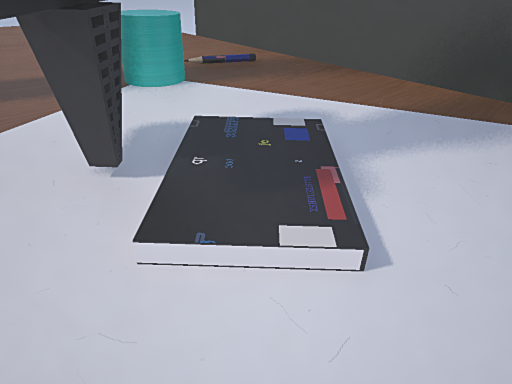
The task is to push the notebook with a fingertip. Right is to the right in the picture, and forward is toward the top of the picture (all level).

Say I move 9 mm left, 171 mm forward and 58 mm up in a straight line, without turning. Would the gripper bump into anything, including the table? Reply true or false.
false
